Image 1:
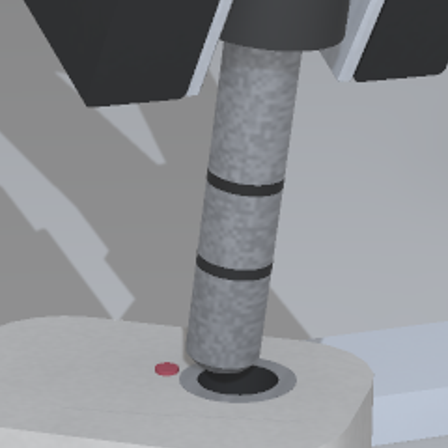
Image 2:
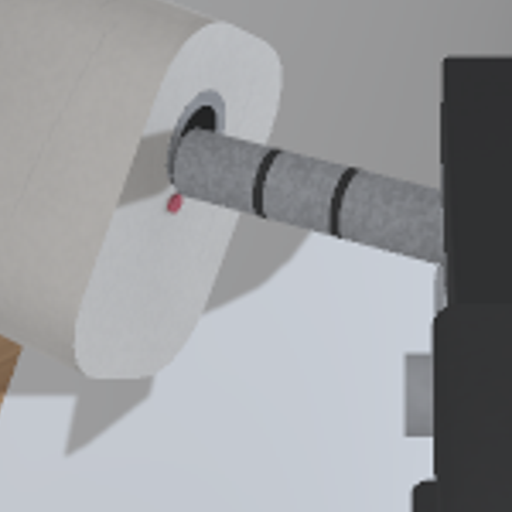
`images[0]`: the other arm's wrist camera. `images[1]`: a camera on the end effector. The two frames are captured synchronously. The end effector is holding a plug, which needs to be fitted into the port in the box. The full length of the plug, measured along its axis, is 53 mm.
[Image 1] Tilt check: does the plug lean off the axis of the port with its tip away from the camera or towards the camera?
Away
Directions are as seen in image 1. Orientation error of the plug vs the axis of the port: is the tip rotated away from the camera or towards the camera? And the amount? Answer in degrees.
Away, 3 degrees
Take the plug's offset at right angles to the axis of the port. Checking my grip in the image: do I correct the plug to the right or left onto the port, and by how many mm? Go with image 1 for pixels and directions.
Right, 1 mm
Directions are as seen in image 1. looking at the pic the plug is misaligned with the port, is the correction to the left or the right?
to the right
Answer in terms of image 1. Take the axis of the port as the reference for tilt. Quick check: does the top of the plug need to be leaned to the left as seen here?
Yes.
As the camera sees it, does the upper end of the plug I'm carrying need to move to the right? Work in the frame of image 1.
No
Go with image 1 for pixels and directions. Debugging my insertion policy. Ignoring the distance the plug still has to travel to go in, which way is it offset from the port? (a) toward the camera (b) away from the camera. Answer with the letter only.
b
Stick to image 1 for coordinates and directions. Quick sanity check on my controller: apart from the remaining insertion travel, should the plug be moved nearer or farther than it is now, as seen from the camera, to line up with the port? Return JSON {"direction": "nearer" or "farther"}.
{"direction": "nearer"}
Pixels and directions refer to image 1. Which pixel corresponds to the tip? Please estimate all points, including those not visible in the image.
(221, 361)
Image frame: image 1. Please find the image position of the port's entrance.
(237, 379)
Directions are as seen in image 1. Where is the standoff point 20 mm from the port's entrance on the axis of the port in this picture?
(240, 151)
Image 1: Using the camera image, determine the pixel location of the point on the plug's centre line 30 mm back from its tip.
(265, 24)
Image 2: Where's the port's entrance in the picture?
(196, 140)
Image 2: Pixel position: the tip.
(181, 159)
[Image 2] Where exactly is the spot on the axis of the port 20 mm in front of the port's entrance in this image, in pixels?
(382, 216)
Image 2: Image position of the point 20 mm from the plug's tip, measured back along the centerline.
(380, 211)
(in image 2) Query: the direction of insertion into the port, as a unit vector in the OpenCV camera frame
[-0.87, -0.39, 0.32]
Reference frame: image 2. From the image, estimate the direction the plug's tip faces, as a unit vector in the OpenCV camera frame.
[-0.91, -0.27, 0.31]
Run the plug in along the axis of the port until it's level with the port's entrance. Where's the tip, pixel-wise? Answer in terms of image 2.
(177, 158)
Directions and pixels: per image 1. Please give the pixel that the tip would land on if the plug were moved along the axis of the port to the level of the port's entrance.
(221, 366)
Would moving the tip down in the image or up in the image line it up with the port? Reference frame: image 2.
Up
